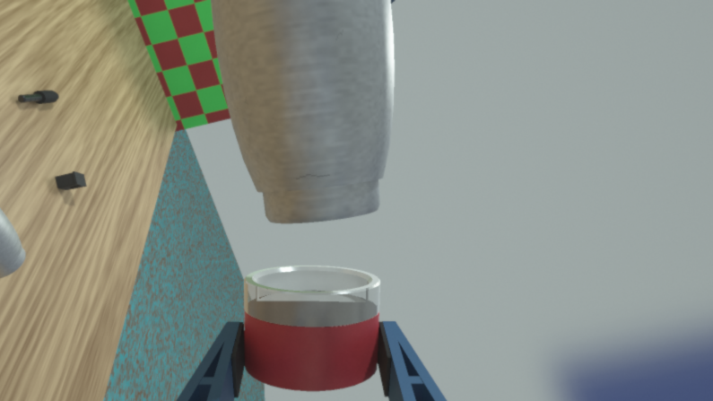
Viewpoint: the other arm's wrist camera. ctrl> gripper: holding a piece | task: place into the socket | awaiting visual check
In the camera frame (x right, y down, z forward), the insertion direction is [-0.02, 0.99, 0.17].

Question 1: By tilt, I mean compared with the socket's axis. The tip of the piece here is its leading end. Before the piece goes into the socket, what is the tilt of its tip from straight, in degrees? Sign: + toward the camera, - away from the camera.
-2°
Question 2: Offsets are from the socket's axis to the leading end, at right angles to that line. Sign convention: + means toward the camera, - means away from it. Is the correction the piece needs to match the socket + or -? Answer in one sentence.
The correction is -.
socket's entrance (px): [312, 277]
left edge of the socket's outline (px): [256, 276]
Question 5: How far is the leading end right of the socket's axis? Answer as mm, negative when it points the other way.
2.5
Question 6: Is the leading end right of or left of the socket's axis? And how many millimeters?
right, 2.5 mm
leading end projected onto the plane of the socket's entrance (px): [322, 289]
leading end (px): [323, 214]
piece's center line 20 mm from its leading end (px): [313, 126]
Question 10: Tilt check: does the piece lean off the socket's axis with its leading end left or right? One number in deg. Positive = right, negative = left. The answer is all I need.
7
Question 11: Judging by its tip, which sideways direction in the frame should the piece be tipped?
Left
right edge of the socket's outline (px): [368, 278]
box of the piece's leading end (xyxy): [269, 206, 377, 223]
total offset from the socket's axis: 14.0 mm
